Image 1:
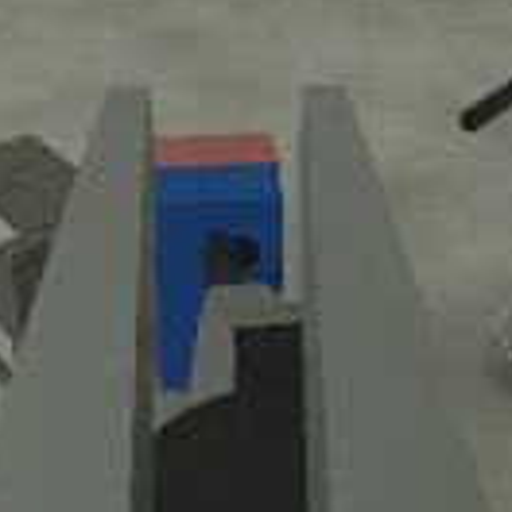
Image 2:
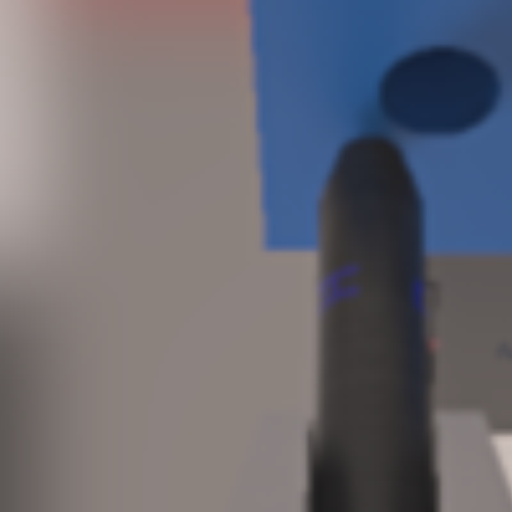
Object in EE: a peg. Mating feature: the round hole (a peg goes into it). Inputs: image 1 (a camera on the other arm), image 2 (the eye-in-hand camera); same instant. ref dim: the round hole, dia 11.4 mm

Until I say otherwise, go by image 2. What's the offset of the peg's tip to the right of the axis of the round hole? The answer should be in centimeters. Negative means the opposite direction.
-0.67
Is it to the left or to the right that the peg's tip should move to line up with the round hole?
right
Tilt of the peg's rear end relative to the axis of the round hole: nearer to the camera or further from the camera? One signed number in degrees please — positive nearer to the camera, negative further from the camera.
1
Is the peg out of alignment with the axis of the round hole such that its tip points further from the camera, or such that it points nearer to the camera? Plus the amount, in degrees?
further, 1°
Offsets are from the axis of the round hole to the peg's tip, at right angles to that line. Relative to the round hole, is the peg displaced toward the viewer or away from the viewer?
Away from the viewer
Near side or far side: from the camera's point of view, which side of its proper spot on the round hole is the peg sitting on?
Far side
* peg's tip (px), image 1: [217, 240]
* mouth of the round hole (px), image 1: [239, 253]
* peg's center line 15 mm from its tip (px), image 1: [222, 271]
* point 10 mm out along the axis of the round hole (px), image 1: [242, 274]
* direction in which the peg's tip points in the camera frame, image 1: [-0.12, -0.47, 0.87]
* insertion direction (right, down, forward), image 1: [-0.11, -0.48, 0.87]
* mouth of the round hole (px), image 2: [439, 93]
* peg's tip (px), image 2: [370, 160]
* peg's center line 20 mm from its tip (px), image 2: [371, 328]
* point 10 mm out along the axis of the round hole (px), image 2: [443, 175]
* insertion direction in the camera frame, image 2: [-0.03, -0.87, 0.49]
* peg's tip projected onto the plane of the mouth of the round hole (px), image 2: [370, 139]
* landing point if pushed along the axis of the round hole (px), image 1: [216, 235]
